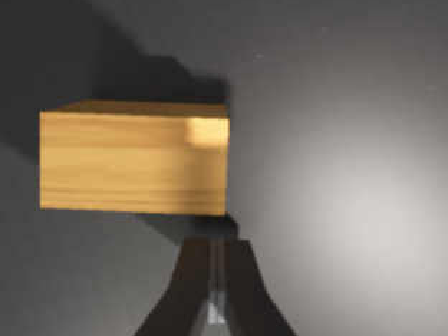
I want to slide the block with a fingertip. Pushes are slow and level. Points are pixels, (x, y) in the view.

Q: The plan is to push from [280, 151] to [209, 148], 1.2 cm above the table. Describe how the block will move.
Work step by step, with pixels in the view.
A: In the view, it goes mostly left.
The center of mass is at [145, 148]. Projected to the push's height, it's at [149, 144].
The push's line passes through the center of mass.
Pushing left, through the center of mass, slides it with almost no turn.
Answer: It slides along with almost no turn.
